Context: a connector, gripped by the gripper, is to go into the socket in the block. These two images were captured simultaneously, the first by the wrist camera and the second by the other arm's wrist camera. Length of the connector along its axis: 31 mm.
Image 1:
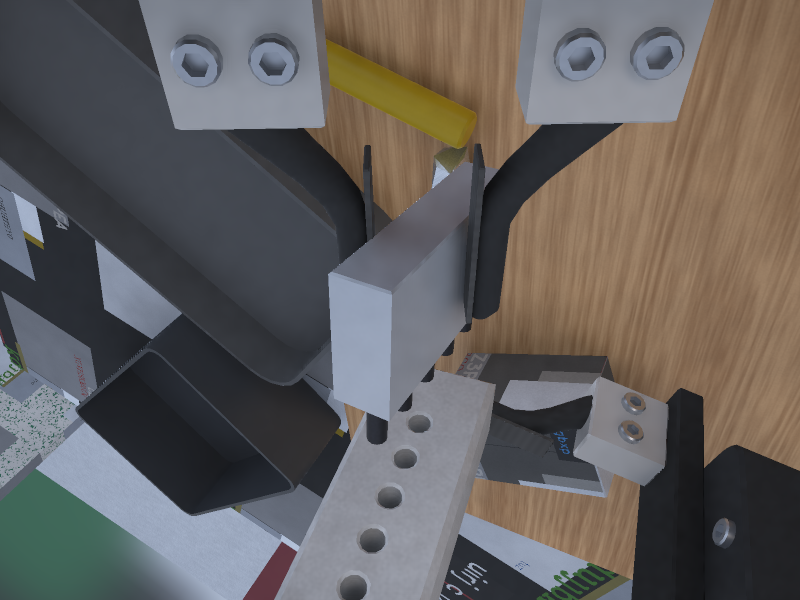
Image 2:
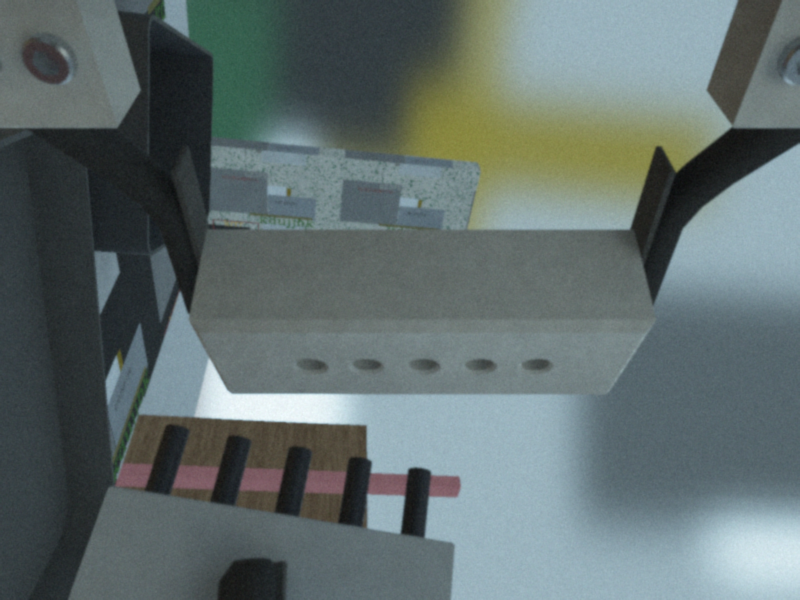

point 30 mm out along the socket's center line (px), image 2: (427, 597)
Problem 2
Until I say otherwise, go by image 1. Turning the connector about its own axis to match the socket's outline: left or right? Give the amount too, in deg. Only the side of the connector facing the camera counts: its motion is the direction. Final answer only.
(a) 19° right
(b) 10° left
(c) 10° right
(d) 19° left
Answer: c
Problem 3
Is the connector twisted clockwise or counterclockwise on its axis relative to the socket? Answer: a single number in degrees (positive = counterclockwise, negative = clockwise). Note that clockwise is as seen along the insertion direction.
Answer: -10
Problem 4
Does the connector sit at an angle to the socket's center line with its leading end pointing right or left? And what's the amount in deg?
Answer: left, 1°
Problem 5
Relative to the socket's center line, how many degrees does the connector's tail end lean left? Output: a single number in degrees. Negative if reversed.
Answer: -1
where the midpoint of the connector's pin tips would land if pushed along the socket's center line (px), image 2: (307, 365)
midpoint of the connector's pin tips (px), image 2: (300, 450)
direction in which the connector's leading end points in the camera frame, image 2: [0.12, -0.84, 0.52]
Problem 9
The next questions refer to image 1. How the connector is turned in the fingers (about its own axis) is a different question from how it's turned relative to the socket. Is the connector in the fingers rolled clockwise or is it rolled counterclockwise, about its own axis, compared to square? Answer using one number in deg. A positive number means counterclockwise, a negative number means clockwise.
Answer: -29
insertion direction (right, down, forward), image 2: [0.00, -0.84, 0.54]
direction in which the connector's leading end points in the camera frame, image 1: [-0.02, 0.82, 0.57]
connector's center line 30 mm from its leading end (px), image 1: (434, 219)
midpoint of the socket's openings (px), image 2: (423, 367)
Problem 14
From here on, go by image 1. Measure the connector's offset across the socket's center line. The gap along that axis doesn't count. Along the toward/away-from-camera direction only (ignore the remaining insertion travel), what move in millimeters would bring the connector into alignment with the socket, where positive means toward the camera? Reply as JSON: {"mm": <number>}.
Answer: {"mm": 15.3}
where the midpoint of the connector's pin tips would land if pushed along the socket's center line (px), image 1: (423, 421)
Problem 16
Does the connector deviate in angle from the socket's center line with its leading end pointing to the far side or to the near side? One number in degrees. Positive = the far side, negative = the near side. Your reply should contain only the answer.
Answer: -7
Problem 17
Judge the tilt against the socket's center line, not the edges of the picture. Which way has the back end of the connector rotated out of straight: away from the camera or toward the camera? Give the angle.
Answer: Away from the camera, 7°
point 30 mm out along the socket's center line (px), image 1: (386, 374)
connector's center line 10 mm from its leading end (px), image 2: (283, 528)
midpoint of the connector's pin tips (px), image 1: (424, 376)
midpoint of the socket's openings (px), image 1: (389, 495)
